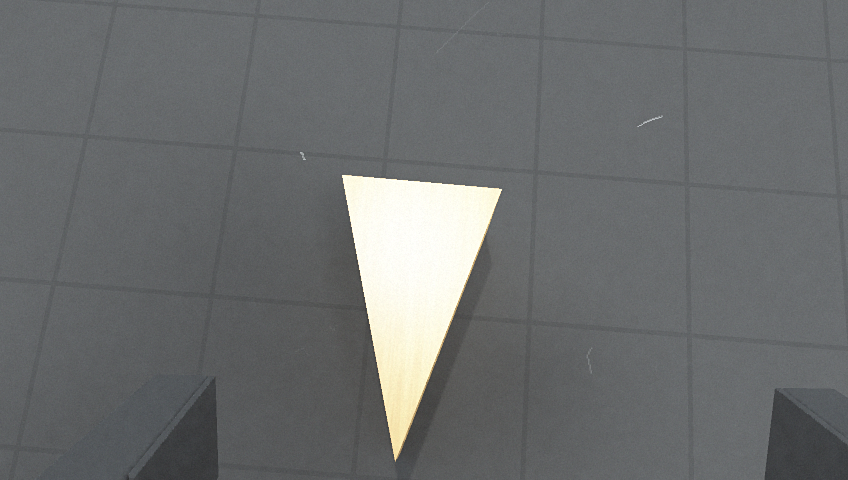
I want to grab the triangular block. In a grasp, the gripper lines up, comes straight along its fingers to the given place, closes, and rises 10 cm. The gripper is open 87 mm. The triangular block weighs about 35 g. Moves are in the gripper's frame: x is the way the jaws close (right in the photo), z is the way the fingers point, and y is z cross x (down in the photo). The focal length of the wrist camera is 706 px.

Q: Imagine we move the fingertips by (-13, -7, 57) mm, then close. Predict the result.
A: A finger catches its edge, and pushes it aside.
